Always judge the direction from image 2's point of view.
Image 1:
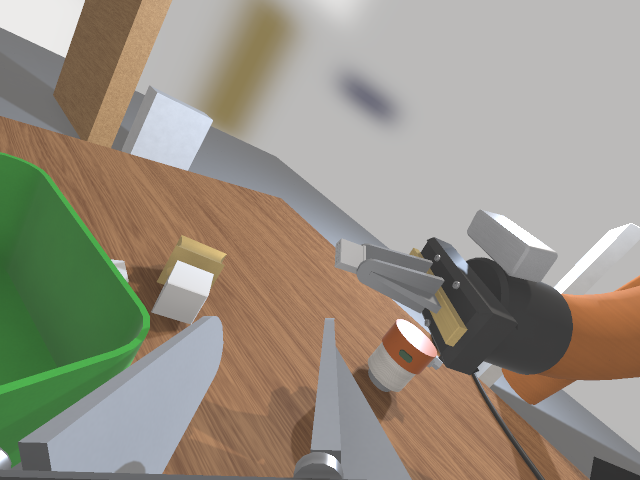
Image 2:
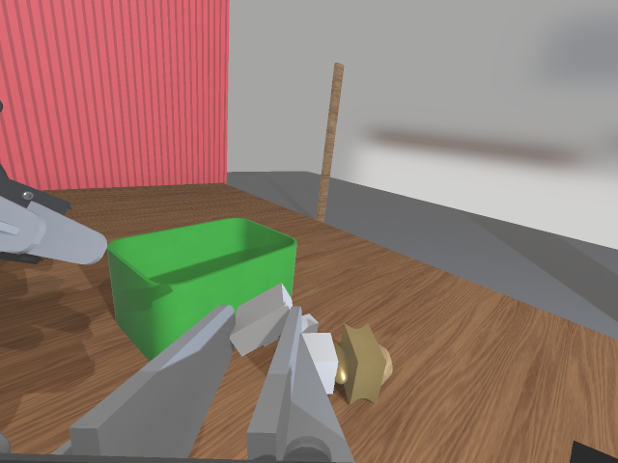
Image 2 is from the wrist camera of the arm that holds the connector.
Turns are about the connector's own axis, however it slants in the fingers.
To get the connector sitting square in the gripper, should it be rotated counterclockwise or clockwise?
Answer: Clockwise
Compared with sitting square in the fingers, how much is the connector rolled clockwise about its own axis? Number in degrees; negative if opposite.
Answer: -28
